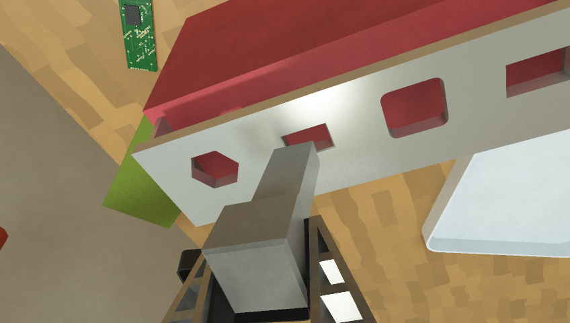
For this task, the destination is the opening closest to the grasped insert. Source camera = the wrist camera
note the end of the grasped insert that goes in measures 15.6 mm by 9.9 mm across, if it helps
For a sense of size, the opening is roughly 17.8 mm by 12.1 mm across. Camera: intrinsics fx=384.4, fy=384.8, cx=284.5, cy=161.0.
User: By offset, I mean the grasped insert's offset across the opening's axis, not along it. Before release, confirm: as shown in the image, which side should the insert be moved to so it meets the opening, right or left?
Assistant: Right
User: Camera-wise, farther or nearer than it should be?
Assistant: Farther
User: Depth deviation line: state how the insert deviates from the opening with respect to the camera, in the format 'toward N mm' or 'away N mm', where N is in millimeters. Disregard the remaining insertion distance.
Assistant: away 1.6 mm
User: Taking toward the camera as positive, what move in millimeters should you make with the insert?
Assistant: 1.6 mm
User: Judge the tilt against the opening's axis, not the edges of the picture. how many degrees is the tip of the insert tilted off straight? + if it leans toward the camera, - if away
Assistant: -14°
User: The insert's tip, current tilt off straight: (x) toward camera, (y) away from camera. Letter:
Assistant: y
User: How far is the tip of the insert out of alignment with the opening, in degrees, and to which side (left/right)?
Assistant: 9 degrees, right
